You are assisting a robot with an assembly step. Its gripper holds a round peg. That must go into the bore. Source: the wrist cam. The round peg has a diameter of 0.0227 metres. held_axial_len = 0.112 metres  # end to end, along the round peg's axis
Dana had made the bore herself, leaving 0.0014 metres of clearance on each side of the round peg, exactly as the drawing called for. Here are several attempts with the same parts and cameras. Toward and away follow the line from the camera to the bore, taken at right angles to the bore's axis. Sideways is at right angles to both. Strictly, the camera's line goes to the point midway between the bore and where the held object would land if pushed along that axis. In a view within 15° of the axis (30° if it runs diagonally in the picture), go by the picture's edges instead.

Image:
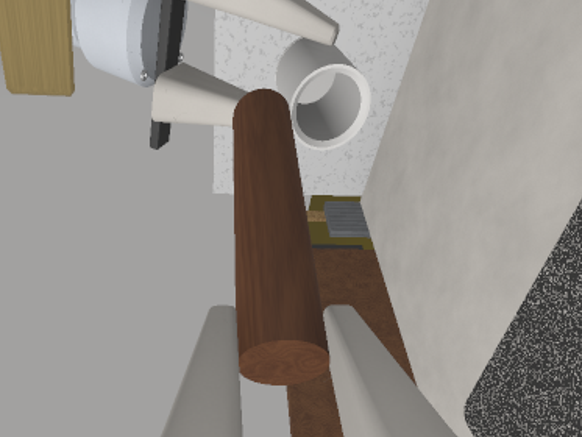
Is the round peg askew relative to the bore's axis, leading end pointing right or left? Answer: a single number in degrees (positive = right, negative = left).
6
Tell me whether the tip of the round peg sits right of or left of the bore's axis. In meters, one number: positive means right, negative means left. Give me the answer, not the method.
-0.0246
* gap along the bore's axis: 0.0036 m

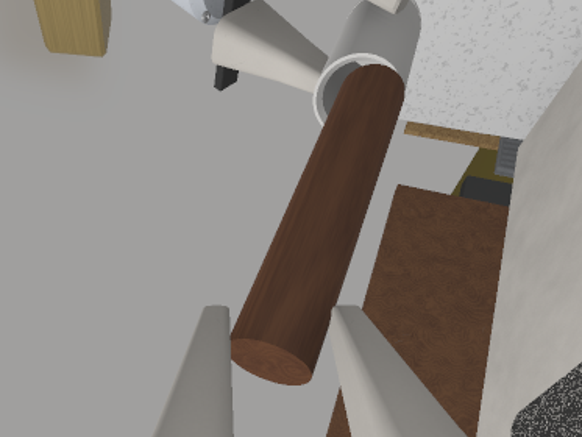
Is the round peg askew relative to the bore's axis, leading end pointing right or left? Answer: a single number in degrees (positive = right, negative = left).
2
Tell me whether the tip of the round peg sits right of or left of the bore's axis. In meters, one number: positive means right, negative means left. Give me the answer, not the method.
0.0046
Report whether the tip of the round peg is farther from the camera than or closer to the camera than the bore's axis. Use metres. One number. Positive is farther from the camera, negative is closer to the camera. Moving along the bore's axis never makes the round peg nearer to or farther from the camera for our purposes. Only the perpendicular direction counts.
-0.0033
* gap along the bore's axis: 0.0015 m

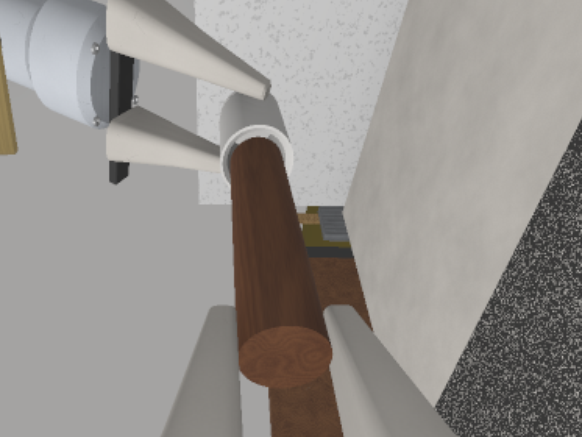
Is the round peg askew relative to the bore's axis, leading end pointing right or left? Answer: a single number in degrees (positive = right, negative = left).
0
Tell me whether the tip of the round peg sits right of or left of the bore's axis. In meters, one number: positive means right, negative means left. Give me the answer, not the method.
-0.0001
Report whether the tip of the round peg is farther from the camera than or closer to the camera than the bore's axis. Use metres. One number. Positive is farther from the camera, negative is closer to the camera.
-0.0001
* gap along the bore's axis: 0.0006 m

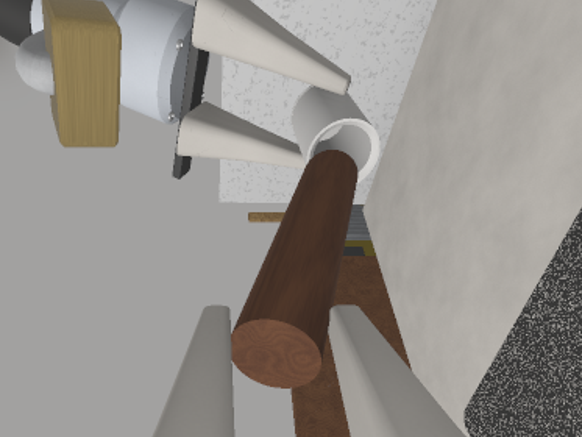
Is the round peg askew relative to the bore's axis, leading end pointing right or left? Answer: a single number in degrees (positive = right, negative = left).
14
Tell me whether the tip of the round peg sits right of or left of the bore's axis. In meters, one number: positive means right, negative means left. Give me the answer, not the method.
-0.0081
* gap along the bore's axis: 0.0139 m

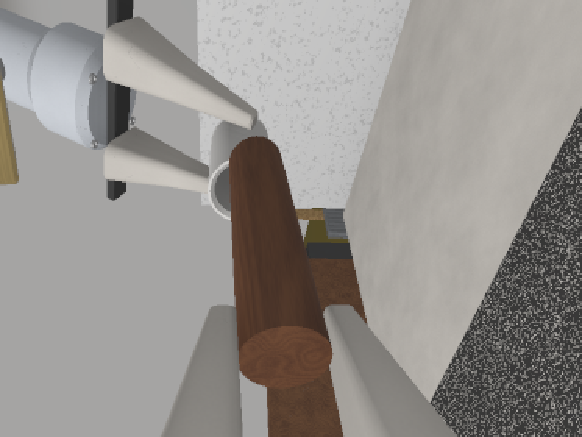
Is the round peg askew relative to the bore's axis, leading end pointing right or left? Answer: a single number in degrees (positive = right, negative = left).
-1
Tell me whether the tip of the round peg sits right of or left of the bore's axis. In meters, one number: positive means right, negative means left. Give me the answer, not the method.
0.0067
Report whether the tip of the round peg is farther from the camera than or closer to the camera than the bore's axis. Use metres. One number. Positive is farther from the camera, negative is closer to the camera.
-0.0137
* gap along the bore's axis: 0.0026 m
